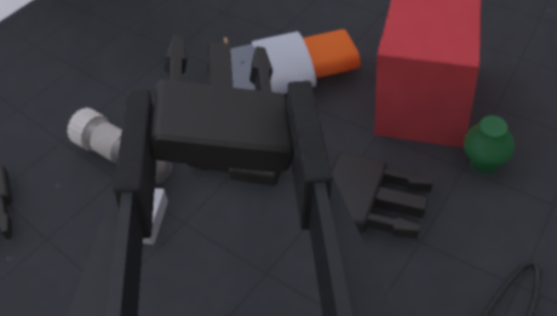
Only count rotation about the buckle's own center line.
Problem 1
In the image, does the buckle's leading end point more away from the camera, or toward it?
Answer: away
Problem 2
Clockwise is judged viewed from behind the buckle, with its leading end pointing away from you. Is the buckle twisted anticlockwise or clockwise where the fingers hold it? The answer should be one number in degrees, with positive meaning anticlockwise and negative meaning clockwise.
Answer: -13
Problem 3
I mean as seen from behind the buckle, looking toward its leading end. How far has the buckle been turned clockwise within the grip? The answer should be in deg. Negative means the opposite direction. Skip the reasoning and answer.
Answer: 13
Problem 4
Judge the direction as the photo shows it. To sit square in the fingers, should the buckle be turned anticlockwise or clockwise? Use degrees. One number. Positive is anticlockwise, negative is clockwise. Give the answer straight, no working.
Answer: 13
